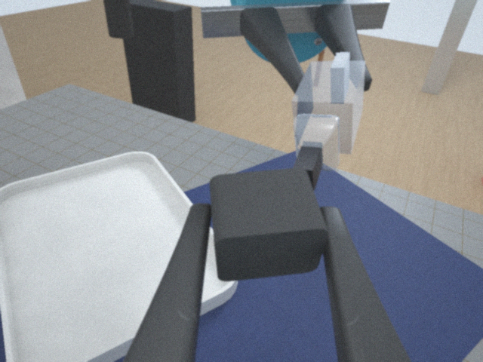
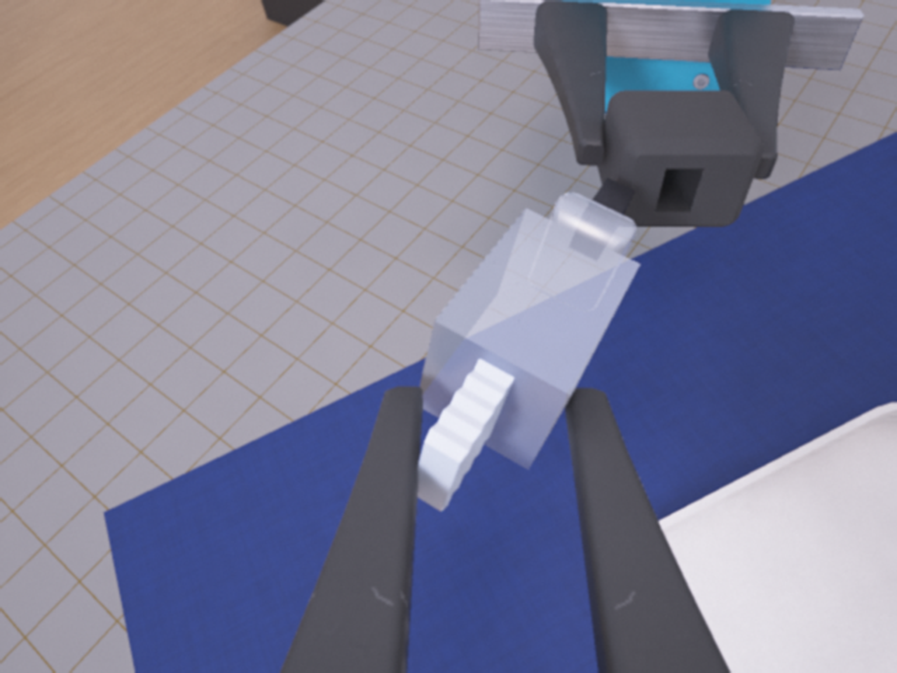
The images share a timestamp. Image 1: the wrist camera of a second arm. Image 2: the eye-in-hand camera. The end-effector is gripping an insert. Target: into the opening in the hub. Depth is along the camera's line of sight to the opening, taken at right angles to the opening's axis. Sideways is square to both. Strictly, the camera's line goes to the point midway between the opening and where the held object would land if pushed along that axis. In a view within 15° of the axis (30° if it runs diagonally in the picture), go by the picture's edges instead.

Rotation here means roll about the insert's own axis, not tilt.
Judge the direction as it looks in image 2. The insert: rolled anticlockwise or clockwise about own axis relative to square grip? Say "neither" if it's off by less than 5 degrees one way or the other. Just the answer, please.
clockwise
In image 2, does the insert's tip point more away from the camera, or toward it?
away
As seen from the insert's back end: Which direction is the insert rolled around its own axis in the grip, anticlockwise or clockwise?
clockwise
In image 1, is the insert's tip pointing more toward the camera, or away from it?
toward
